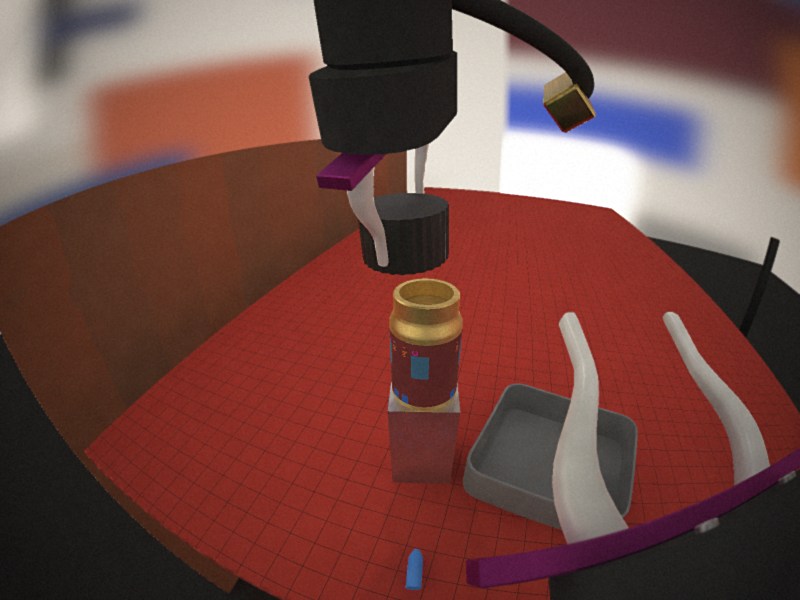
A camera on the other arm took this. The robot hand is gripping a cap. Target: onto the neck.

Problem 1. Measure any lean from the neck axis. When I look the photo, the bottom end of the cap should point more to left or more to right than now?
left
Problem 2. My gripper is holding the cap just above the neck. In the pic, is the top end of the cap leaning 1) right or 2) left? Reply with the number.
2
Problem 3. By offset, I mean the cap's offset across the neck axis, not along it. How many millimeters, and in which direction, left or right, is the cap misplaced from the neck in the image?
13.5 mm, left
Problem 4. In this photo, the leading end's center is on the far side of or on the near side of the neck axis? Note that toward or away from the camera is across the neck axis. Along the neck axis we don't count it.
Near side
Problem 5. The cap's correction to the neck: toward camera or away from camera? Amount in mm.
Away from camera, 12.3 mm.
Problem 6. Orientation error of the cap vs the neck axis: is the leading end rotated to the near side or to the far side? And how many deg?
Far side, 6°
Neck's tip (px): (426, 291)
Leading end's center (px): (405, 254)
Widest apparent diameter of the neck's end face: 64 px
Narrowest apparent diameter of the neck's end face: 28 px
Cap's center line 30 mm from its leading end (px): (403, 207)
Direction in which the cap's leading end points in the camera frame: [0.06, 0.82, 0.56]
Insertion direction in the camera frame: [0.01, 0.87, 0.48]
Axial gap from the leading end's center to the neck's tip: 31.5 mm
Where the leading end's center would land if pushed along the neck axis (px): (406, 300)
